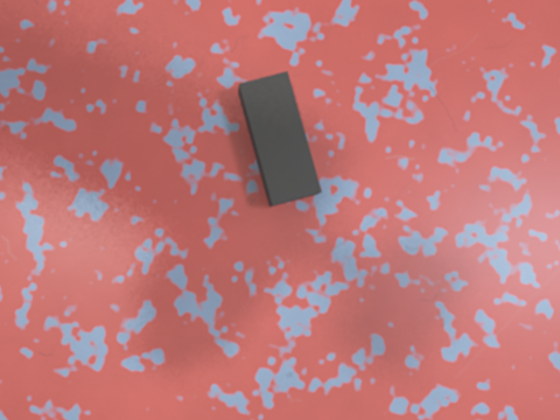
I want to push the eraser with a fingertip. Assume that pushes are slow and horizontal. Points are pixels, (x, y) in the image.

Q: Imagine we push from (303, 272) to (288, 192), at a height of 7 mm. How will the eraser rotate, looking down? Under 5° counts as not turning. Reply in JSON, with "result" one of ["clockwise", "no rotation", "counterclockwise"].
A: {"result": "no rotation"}
